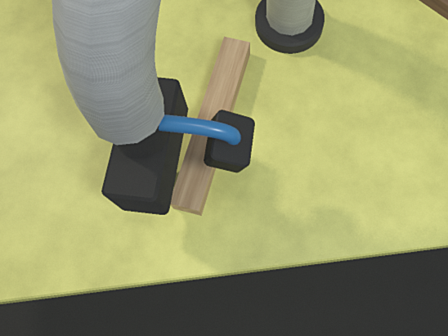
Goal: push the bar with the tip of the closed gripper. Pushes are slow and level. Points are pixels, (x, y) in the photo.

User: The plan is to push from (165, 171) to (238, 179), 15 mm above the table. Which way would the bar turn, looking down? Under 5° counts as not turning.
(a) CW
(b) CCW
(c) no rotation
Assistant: b
